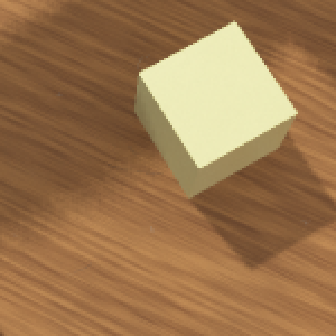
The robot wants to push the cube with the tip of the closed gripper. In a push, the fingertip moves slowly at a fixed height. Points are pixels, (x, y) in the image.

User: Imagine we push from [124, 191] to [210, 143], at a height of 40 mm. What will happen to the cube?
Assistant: It slides, and turns counterclockwise by about 20° (seen from above).
